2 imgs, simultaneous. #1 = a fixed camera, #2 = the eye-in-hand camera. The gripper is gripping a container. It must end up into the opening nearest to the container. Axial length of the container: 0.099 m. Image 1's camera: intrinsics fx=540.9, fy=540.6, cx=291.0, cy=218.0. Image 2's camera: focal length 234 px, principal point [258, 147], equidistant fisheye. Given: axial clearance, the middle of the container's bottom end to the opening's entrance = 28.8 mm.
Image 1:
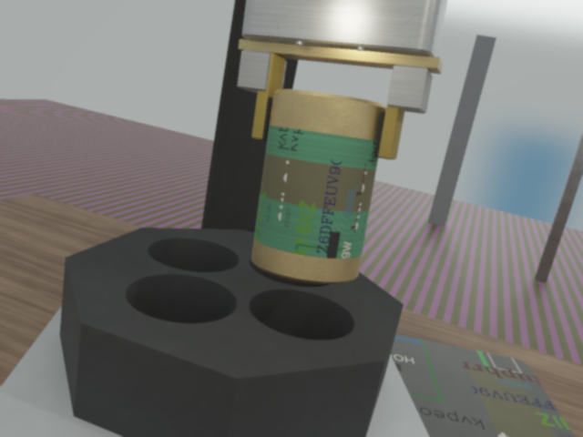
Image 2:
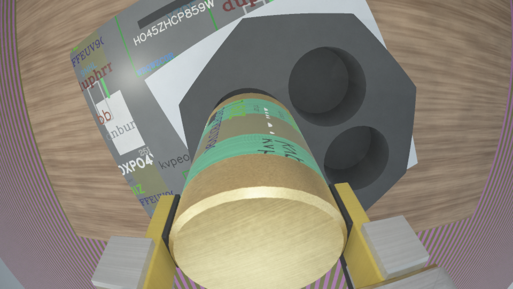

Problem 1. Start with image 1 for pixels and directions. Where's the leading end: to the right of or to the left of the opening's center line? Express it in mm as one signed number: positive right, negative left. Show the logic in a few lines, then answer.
Leading end at [304, 268], opening at [302, 312]
Gap along the axis ≈ 28.8 mm
Pushed straight in, it lands at [295, 312]
Its miss has a component of 6.4 px left
Scale that way ≈ 1.66 px/mm
Offset = 6.4 / 1.66 = 3.9 mm
So: -3.9

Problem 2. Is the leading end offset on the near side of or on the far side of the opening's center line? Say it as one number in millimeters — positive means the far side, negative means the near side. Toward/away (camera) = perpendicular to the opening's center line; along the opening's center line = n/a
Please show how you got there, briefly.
Image 1: leading end at [304, 268], opening at [302, 312]
Image 2: leading end at [250, 136], opening at [248, 127]
Let g be the gap along the axis, d the offset away from image 1's camera, and s the offset to the right in image 1
s ≈ -3.8 mm
In image 1 it looks 25.3 mm out along the axis: 0.91 g + 0.42 d = 25.3
In image 2 it looks 5.9 mm out along the axis: 0.32 g + 0.82 d + 0.47 s = 5.9
Solving: g = 28.6 mm, d = -1.8 mm
So: -1.8

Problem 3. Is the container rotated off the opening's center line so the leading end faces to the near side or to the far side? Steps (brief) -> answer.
If it were straight, the container would be seen about 69° from end-on
It's seen about 76° from end-on
Its back end leans 76 - 69 = 7° to the far side, so its leading end points to the near side
So: near side

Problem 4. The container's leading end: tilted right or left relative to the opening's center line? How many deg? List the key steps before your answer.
Leading end at [304, 268]
50 mm back along its center line: [317, 184]
If it were straight, that would be at [321, 186]
The difference has a component of 4.2 px left
At about 1.76 px/mm, that's 4.2 / 1.76 = 2.4 mm
Its back end leans asin(2.4 / 50) = 3° that way, so its leading end points right
So: 3° right
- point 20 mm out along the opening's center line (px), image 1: [308, 282]
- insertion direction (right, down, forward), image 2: [0.02, -0.39, 0.92]
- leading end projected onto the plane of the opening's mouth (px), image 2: [252, 124]

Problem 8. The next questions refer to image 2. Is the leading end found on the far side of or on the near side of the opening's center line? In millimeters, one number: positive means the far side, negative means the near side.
-3.3

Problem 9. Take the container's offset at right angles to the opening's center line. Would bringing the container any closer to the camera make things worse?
Yes
